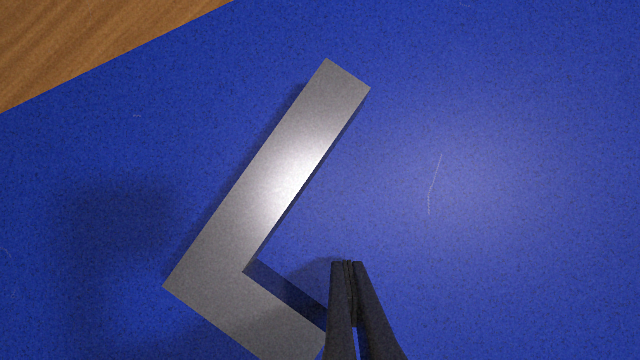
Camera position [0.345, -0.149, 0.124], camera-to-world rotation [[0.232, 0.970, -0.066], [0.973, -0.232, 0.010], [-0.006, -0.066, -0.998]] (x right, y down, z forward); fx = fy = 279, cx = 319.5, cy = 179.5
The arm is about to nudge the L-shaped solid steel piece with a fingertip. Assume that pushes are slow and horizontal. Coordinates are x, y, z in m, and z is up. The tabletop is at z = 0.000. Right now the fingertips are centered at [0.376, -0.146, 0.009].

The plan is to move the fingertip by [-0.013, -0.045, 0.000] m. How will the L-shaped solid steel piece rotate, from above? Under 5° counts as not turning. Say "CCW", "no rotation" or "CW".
CW

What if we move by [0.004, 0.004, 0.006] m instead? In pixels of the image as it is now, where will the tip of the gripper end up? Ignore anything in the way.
[361, 283]

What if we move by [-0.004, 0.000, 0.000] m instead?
[344, 262]
